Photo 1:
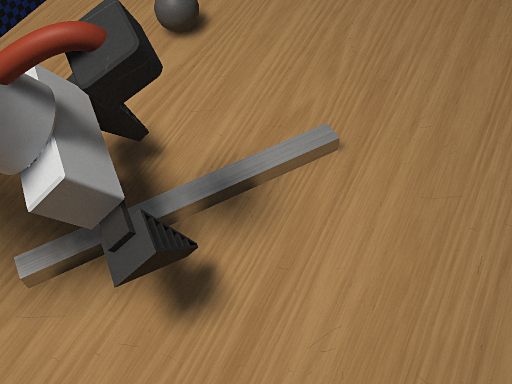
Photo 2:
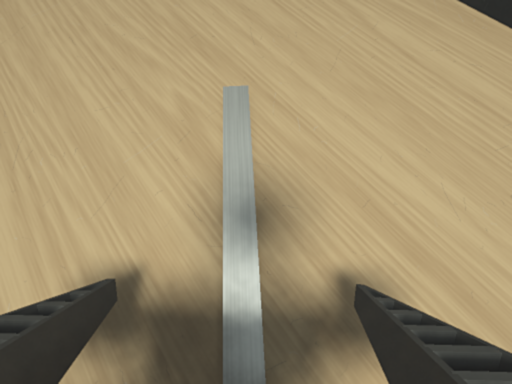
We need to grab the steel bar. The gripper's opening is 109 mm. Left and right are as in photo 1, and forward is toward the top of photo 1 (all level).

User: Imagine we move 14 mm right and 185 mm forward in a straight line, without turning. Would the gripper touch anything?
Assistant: Yes
